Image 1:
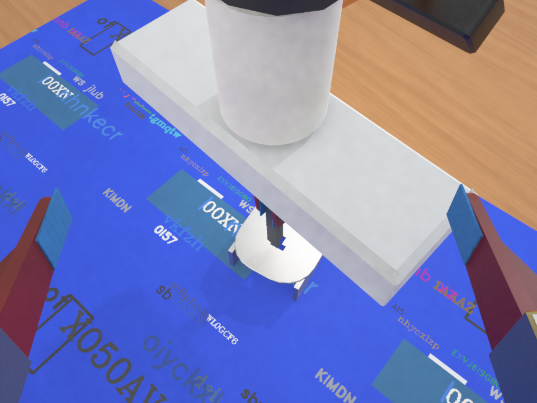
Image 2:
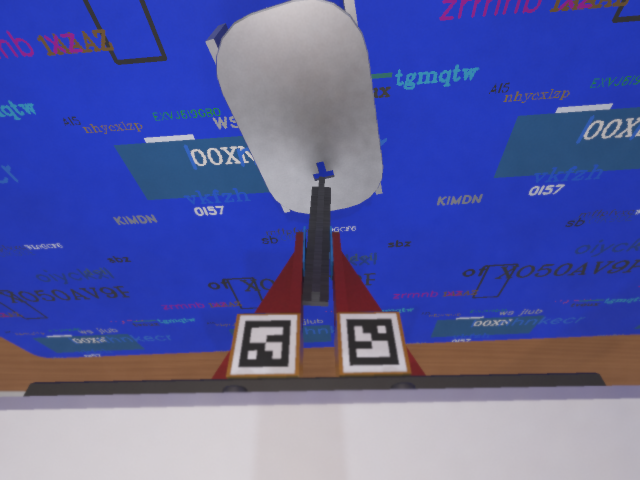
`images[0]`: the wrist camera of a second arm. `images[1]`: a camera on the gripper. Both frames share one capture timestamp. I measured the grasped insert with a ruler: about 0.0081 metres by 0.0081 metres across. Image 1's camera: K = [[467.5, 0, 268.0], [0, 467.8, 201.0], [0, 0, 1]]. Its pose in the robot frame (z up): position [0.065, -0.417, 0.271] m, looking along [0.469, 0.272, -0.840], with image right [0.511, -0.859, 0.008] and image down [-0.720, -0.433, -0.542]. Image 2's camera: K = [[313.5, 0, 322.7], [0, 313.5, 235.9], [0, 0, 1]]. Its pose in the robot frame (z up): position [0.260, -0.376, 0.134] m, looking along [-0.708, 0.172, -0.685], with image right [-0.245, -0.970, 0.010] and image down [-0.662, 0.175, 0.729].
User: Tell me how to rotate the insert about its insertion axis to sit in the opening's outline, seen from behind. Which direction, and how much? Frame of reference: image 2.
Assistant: Counterclockwise, 17 degrees
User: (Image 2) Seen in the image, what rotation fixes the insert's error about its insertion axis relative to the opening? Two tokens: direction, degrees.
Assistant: anticlockwise 17
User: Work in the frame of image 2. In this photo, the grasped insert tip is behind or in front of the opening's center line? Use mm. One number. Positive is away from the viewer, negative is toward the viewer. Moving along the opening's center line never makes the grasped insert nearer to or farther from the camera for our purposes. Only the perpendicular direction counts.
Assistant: 2.7
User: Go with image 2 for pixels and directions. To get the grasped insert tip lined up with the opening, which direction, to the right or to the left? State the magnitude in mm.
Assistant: 0.3 mm right
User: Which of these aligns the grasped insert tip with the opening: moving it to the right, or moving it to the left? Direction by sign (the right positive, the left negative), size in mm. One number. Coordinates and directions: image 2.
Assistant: 0.3
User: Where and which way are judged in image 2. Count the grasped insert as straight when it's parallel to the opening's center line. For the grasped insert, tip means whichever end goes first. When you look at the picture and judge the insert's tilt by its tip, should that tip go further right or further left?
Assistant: The tip should go further left.
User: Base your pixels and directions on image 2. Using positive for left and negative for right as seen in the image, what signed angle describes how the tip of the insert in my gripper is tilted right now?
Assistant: -2°
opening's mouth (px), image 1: (280, 241)
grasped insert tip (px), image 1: (277, 239)
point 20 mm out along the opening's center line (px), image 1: (281, 225)
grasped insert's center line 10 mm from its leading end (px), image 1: (276, 231)
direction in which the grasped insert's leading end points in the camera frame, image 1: [0.03, 0.56, 0.83]
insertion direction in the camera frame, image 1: [-0.01, 0.54, 0.84]
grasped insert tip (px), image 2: (321, 184)
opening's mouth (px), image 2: (322, 170)
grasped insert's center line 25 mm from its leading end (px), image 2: (319, 226)
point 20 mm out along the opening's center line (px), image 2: (322, 201)
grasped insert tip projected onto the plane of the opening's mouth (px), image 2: (321, 176)
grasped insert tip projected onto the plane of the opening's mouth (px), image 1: (276, 244)
